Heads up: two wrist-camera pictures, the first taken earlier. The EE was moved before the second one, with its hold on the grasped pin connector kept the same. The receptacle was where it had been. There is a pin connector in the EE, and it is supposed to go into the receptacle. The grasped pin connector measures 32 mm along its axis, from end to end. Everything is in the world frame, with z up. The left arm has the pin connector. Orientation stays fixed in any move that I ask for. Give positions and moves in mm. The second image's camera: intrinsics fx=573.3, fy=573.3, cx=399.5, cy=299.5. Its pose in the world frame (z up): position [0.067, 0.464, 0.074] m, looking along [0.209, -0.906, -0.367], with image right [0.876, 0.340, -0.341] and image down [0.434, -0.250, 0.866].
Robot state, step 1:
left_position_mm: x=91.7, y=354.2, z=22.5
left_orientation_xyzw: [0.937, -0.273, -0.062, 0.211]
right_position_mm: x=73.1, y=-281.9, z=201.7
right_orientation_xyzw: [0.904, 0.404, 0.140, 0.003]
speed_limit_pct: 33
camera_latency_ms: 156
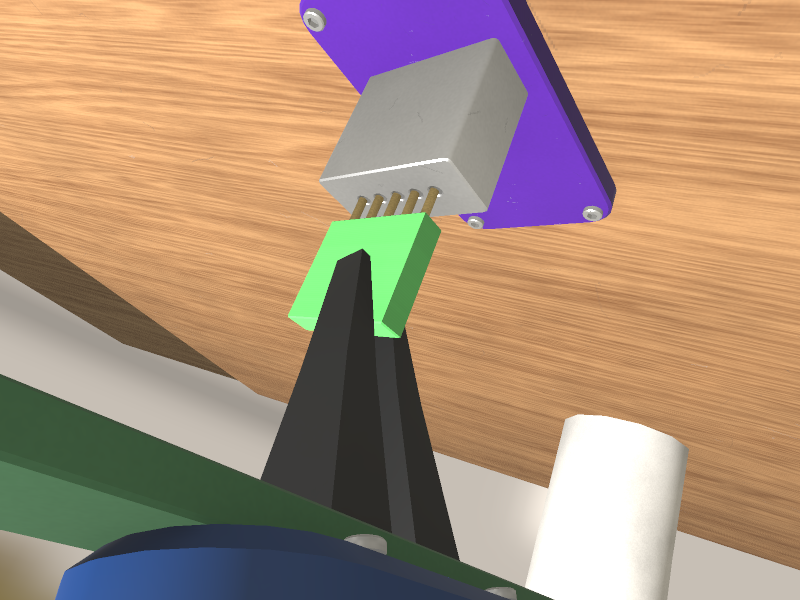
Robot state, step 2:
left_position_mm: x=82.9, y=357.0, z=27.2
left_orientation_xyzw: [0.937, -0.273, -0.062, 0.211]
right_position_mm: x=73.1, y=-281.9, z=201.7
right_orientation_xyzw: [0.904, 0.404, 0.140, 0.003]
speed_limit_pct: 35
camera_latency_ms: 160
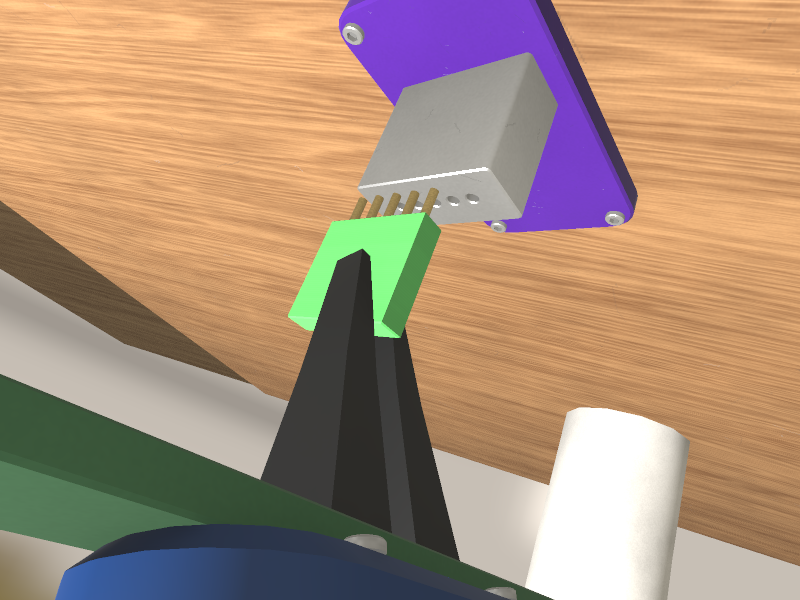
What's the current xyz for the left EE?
x=82.9, y=357.0, z=27.2
